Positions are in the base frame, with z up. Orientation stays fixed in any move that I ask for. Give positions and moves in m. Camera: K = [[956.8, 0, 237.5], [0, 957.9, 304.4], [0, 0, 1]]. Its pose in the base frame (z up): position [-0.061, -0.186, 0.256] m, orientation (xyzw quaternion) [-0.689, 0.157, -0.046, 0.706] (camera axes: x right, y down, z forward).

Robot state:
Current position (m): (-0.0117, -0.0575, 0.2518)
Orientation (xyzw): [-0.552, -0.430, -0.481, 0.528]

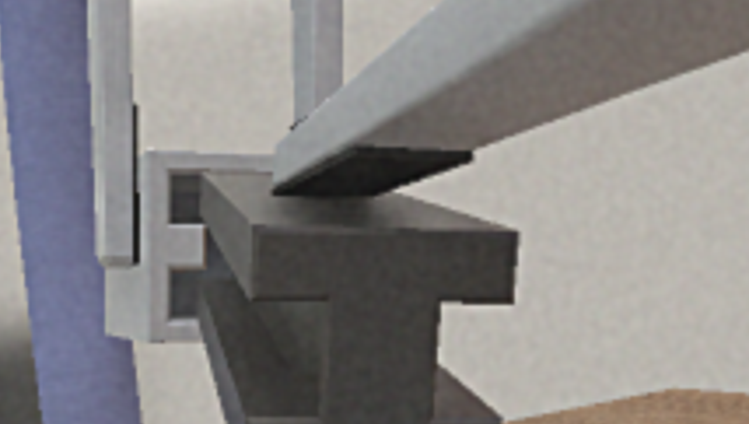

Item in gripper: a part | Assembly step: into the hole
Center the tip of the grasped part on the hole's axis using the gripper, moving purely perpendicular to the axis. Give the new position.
(-0.0114, -0.0576, 0.2530)

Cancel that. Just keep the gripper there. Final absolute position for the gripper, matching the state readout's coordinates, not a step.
(-0.0117, -0.0575, 0.2518)
